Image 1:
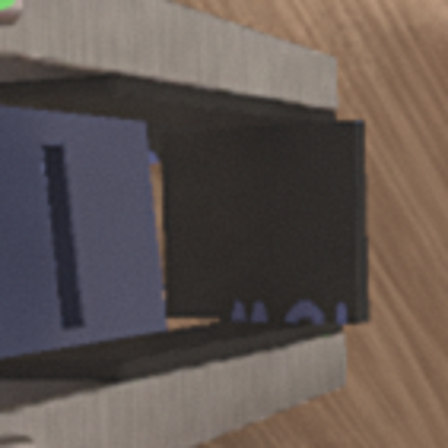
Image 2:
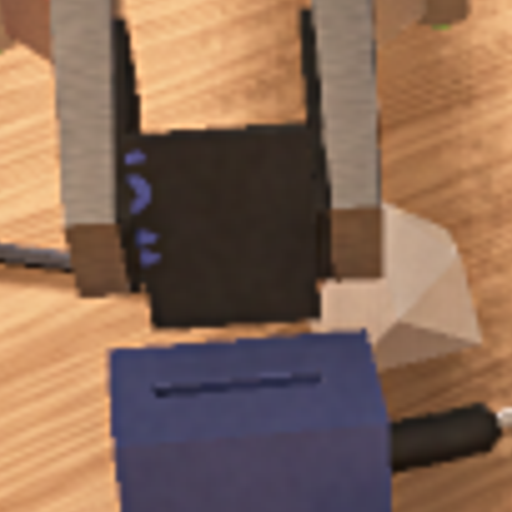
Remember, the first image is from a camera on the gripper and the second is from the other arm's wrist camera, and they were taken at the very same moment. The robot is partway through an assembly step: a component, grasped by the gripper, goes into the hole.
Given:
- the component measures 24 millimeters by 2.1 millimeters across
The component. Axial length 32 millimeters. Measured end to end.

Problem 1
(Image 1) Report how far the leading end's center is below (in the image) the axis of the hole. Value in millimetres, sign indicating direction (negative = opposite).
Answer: -0.4
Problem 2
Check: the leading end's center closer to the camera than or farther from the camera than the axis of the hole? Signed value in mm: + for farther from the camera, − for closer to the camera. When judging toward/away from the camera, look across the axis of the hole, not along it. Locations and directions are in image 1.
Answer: 5.6
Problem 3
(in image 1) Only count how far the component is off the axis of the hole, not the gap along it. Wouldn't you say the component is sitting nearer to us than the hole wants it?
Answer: No
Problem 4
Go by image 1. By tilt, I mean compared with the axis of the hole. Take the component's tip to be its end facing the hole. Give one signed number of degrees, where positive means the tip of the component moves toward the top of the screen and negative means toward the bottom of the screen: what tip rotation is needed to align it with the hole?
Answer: -2.1
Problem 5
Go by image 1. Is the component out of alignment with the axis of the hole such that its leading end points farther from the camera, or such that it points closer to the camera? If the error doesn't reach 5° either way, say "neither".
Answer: closer
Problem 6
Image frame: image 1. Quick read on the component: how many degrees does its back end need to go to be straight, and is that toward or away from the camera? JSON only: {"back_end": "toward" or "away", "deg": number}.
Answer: {"back_end": "toward", "deg": 6.3}
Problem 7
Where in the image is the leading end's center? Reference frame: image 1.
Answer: (168, 225)
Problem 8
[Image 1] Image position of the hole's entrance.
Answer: (63, 236)
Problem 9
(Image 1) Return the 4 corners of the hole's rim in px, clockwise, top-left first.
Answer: (42, 144), (63, 143), (83, 325), (63, 329)
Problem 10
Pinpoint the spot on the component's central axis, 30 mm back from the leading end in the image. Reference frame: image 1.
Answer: (349, 222)
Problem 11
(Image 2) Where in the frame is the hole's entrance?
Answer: (238, 384)
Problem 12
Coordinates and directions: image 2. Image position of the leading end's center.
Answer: (237, 322)
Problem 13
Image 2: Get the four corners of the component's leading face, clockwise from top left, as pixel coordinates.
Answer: (153, 323), (321, 311), (322, 321), (153, 332)
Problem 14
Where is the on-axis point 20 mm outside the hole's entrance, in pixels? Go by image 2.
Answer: (230, 268)
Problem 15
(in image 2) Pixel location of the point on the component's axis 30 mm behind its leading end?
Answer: (216, 144)
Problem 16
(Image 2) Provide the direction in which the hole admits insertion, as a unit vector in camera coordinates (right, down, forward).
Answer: [-0.01, 0.75, 0.67]
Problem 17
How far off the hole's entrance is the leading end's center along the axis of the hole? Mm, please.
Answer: 14.5 mm
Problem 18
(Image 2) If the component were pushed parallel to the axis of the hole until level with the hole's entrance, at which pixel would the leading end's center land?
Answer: (243, 405)
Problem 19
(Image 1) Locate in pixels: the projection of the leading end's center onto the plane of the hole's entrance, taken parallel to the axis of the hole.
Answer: (104, 230)
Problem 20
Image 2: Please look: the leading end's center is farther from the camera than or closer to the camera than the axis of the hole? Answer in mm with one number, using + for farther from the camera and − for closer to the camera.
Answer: -5.6
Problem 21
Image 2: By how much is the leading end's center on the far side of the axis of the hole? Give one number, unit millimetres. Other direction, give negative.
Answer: -5.6
